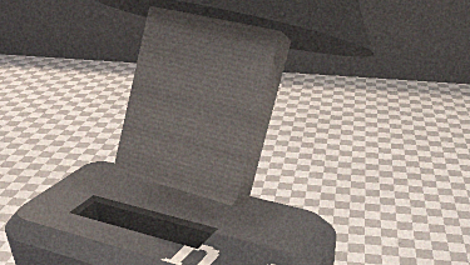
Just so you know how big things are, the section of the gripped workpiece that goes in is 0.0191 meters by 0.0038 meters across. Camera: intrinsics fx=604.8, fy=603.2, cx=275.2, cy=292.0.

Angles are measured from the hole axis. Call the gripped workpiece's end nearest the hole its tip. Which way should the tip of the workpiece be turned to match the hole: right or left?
Right
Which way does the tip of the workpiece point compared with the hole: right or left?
Left
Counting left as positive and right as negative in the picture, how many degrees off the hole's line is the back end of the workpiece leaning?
-20.1°
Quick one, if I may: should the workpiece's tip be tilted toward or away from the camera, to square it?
Away
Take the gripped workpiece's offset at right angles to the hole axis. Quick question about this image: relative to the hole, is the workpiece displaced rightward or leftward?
It's displaced rightward.
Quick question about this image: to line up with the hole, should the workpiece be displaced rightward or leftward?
It should be displaced leftward.
